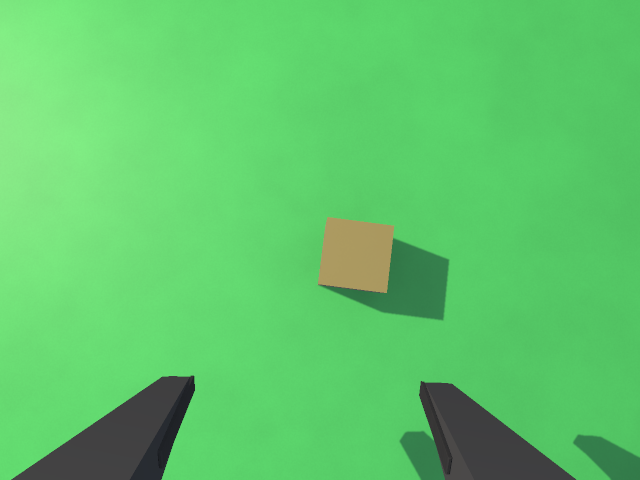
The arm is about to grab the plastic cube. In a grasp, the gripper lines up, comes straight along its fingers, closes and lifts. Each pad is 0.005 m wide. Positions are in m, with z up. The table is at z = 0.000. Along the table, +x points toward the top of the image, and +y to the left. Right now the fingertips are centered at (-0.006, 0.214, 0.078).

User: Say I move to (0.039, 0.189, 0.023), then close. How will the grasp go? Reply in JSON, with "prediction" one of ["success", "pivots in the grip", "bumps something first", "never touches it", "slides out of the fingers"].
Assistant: {"prediction": "success"}

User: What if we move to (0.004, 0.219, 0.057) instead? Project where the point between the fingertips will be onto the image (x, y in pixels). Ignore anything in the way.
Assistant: (294, 341)

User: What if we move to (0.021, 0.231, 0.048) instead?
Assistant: (262, 293)
